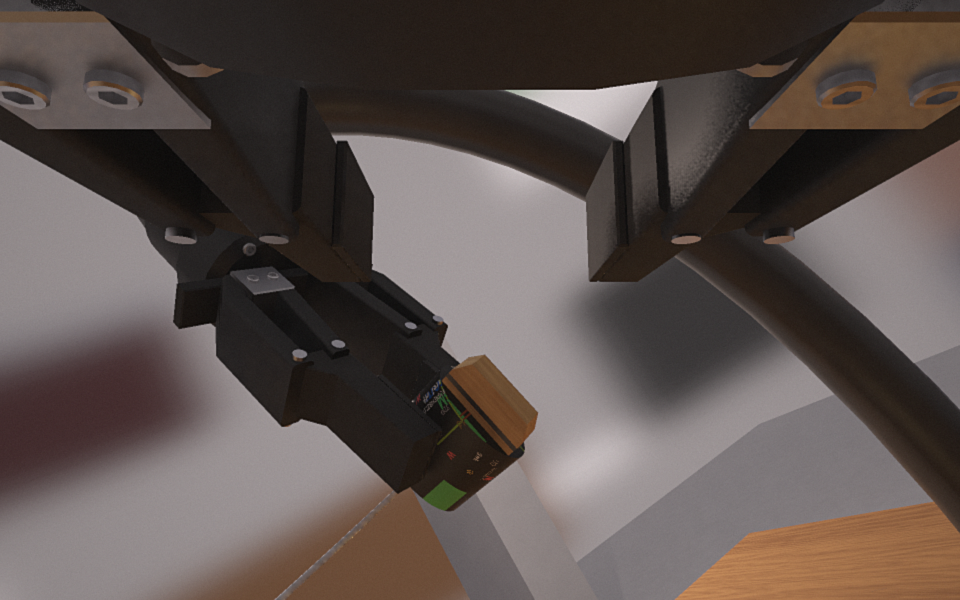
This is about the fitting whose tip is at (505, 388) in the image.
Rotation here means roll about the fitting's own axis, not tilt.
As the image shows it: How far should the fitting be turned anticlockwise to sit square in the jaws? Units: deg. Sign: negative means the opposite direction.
-12
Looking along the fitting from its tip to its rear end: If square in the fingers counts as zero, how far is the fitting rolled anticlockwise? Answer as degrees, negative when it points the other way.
12
